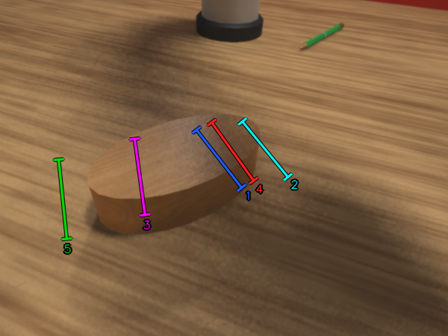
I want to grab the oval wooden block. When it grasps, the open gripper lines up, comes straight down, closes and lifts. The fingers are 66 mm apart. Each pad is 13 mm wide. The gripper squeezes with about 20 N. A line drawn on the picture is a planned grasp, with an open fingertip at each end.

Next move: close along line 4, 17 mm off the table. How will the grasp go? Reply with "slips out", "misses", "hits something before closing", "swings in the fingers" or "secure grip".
secure grip
